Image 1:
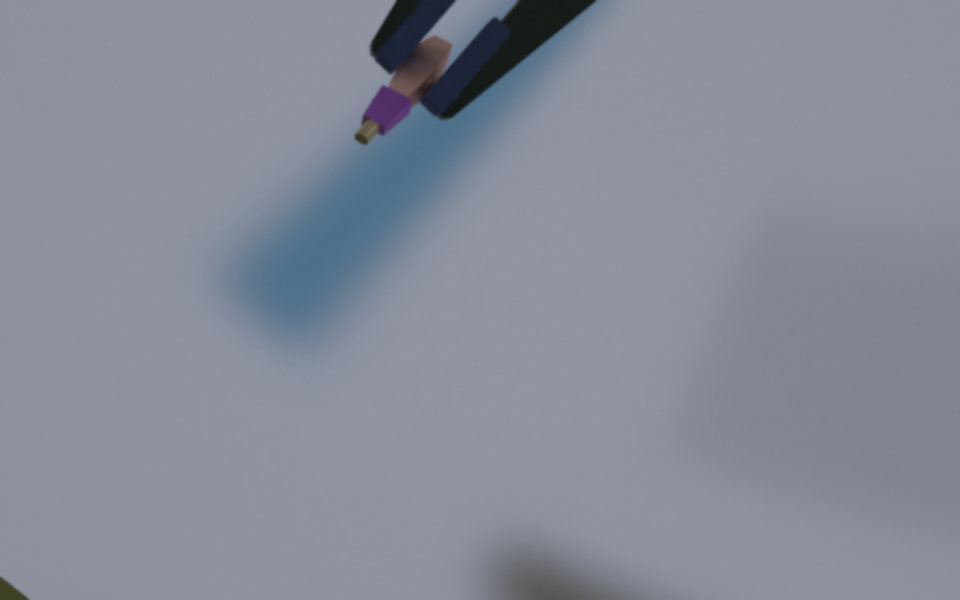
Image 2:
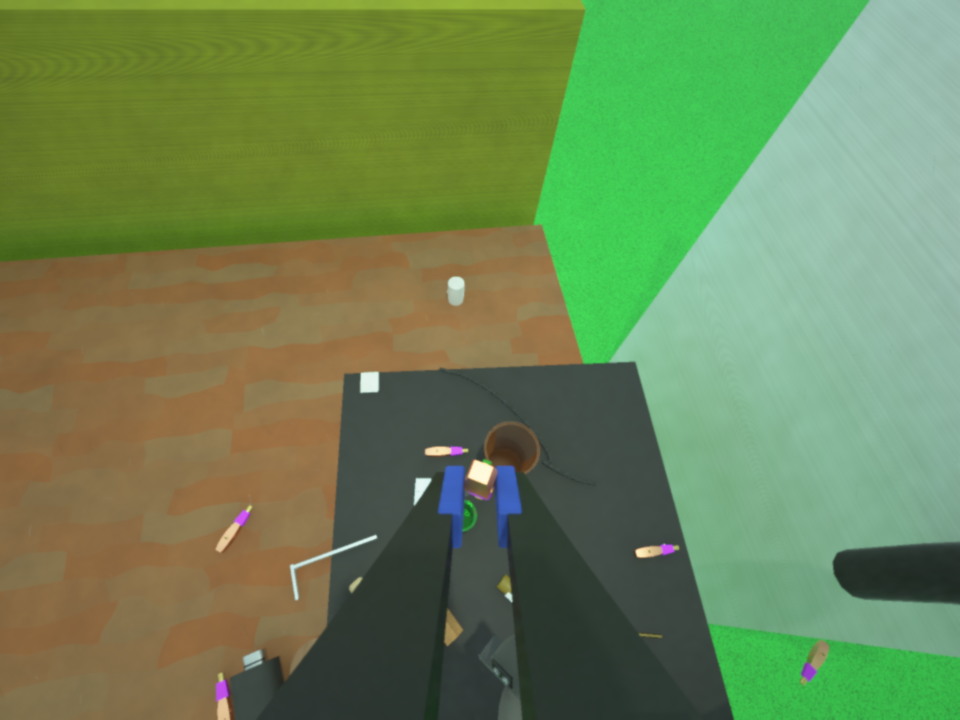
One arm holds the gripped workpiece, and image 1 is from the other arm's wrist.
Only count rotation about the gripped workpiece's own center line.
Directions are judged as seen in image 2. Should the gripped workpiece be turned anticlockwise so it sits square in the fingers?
yes
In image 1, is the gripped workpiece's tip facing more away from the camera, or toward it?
toward
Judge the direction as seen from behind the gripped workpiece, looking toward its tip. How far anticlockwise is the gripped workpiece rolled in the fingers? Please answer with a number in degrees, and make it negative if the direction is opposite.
-21
